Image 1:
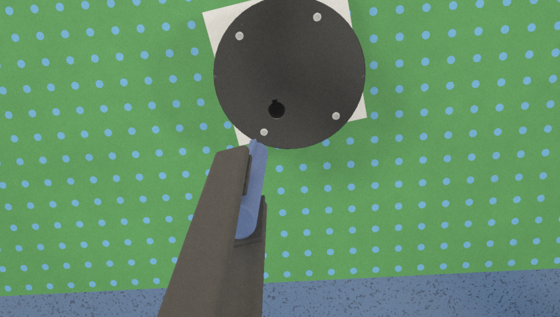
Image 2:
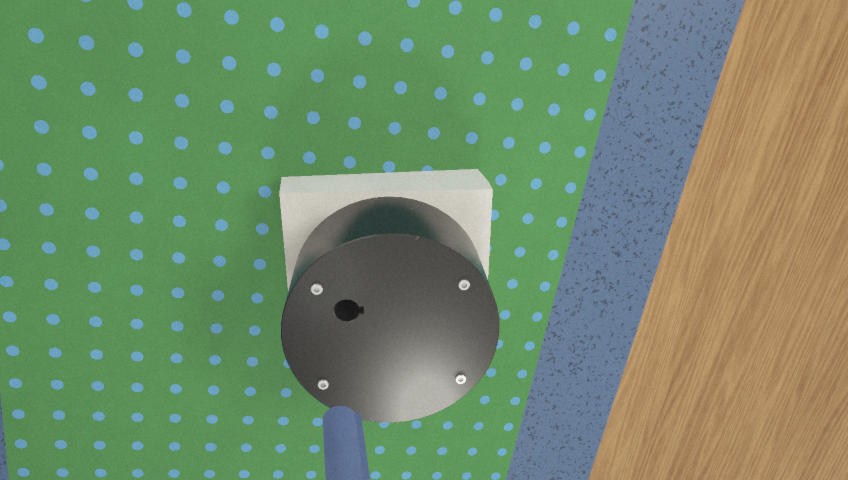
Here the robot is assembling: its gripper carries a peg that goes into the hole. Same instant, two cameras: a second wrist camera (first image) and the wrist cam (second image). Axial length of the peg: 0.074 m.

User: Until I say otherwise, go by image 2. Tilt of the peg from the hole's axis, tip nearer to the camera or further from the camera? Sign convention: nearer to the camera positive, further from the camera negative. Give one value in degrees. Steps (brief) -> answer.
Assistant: Tip at [339, 417]
20 mm back along its center line: [343, 471]
If it were straight, that would be at [335, 471]
The difference has a component of 0.3 px further from the camera
At about 3.22 px/mm, that's 0.3 / 3.22 = 0.1 mm
Its rear end leans asin(0.1 / 20) = 0° that way
=> 0

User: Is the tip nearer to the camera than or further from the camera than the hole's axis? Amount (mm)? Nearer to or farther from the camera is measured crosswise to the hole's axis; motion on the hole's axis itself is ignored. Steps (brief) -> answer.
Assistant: Image 2: tip at [339, 417], hole at [346, 311]
Image 1: tip at [257, 152], hole at [276, 110]
Let g be the gap along the axis, d the offset away from image 2's camera, and s the offset to the right in image 2
s ≈ 0.1 mm
In image 2 it looks 28.8 mm out along the axis: 0.49 g + 0.87 d = 28.8
In image 1 it looks -7.4 mm across the axis (right is positive): 0.99 d - 0.16 s = -7.4
Solving: g = 72.0 mm, d = -7.5 mm
=> nearer, 7.5 mm

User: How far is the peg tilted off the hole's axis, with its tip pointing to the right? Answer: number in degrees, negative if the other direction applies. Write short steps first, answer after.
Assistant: Tip at [339, 417]
20 mm back along its center line: [343, 471]
If it were straight, that would be at [335, 471]
The difference has a component of 8.8 px to the right
At about 4.16 px/mm, that's 8.8 / 4.16 = 2.1 mm
Its rear end leans asin(2.1 / 20) = 6° that way, so its tip points to the left
=> -6
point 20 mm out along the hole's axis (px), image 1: [276, 119]
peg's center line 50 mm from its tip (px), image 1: [246, 190]
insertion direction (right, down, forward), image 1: [0.00, -0.34, 0.94]
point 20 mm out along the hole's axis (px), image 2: [344, 339]
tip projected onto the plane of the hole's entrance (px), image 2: [348, 293]
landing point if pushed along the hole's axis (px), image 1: [263, 111]
